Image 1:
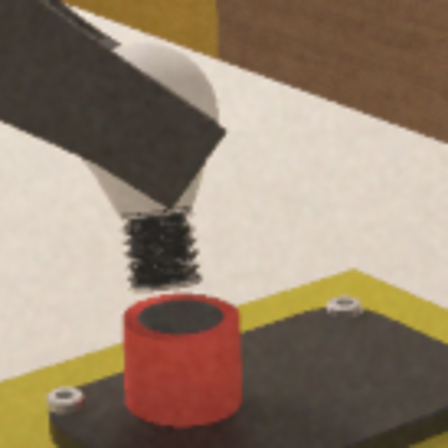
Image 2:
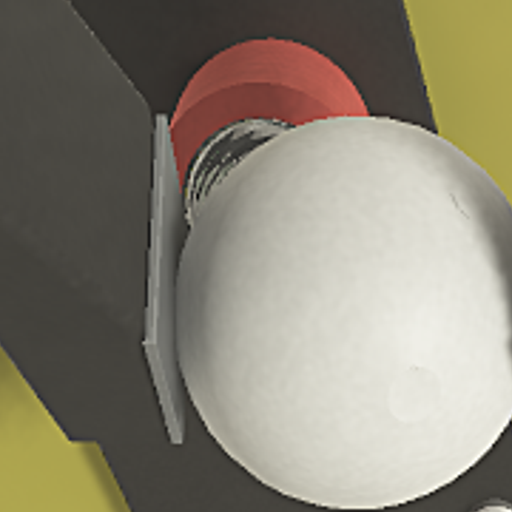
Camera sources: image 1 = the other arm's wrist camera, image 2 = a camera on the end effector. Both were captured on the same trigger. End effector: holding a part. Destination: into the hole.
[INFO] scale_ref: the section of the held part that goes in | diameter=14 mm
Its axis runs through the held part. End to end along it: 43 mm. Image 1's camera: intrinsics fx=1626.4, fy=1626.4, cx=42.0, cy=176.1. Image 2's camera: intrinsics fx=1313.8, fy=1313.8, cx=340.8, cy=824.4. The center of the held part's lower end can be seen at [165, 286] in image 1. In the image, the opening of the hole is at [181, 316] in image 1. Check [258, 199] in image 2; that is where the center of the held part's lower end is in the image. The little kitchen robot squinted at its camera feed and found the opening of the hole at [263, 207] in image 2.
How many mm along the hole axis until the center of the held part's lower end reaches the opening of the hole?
6.2 mm
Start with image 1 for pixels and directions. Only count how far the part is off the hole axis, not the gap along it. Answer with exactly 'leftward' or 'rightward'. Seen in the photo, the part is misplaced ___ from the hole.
leftward
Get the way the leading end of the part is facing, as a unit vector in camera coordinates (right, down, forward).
[0.13, 0.99, 0.04]
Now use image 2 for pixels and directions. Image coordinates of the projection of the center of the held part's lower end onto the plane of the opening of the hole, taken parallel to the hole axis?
[263, 178]
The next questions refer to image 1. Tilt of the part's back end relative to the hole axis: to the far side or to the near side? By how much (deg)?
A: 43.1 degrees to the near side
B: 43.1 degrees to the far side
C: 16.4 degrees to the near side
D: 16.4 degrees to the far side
D
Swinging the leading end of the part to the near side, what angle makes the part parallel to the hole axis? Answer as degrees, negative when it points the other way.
-16.4
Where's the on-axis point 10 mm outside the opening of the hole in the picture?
[179, 264]
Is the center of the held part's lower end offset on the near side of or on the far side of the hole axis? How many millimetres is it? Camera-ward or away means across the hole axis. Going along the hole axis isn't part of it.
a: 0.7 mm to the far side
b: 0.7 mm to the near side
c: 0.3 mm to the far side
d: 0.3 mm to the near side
b
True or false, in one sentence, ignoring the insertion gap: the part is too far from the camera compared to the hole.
False, it is not too far from the camera.
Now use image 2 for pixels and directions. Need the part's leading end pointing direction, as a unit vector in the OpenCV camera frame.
[-0.28, -0.64, 0.72]
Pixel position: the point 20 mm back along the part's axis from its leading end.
[318, 274]
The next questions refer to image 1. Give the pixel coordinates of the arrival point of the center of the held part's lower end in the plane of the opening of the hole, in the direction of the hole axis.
[166, 318]
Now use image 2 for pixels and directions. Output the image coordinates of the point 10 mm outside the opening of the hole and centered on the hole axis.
[256, 244]
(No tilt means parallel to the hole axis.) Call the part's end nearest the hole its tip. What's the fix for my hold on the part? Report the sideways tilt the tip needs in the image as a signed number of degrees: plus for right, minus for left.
16.6°
